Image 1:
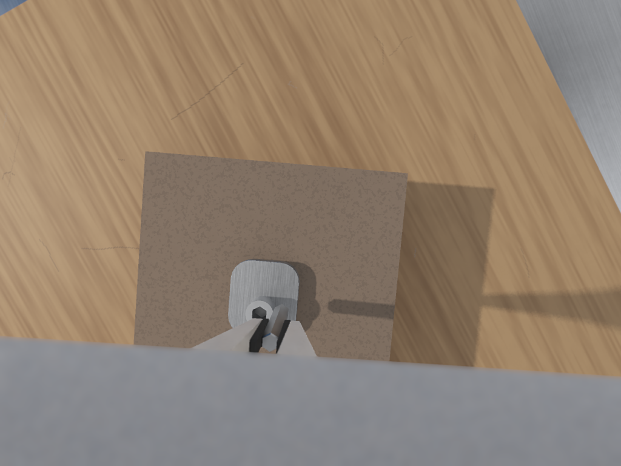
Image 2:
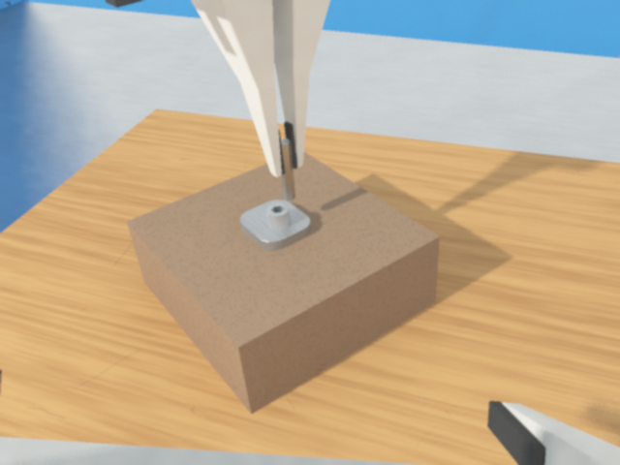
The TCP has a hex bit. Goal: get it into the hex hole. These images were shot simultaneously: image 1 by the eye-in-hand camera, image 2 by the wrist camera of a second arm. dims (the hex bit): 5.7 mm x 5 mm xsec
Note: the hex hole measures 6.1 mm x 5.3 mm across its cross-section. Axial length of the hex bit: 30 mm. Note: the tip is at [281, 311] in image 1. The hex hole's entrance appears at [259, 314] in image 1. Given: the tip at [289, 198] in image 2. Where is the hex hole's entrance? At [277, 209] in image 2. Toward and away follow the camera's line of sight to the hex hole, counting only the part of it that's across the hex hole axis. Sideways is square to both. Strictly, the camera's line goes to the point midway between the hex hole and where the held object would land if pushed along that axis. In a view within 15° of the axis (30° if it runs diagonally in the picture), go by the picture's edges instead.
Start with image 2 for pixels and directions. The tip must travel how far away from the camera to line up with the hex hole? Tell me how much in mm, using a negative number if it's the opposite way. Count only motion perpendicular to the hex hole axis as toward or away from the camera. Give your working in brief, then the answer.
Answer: Image 2: tip at [289, 198], hex hole at [277, 209]
Image 1: tip at [281, 311], hex hole at [259, 314]
Let g be the gap along the axis, d the offset away from image 2's camera, and s the offset to the right in image 2
s ≈ 6.0 mm
In image 2 it looks 4.5 mm out along the axis: 0.83 g + 0.56 d - 0.01 s = 4.5
In image 1 it looks -5.1 mm out along the axis: 0.31 g - 0.95 d + 0.05 s = -5.1
Solving: g = 1.4 mm, d = 6.1 mm
=> -6.1
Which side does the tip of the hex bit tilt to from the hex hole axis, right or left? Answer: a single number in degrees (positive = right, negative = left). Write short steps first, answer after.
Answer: Tip at [289, 198]
30 mm back along its center line: [284, 141]
If it were straight, that would be at [283, 141]
The difference has a component of 1.1 px right
At about 2.28 px/mm, that's 1.1 / 2.28 = 0.5 mm
Its rear end leans asin(0.5 / 30) = 1° that way, so its tip points left
=> -1
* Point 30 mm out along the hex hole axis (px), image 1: [241, 343]
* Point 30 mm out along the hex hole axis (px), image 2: [270, 152]
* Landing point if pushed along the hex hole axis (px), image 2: [289, 200]
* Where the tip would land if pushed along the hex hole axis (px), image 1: [281, 310]
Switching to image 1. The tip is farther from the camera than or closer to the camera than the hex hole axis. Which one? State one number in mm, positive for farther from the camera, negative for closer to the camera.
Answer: -5.3
